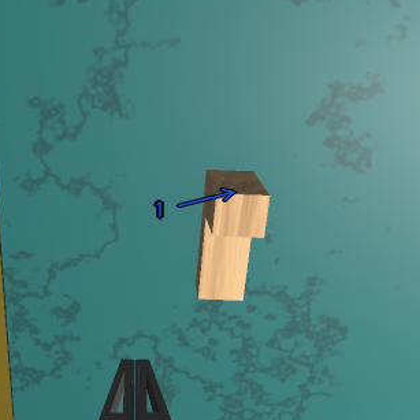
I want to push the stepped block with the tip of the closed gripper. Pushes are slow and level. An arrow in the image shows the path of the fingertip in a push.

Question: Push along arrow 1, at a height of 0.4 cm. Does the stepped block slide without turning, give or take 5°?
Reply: No
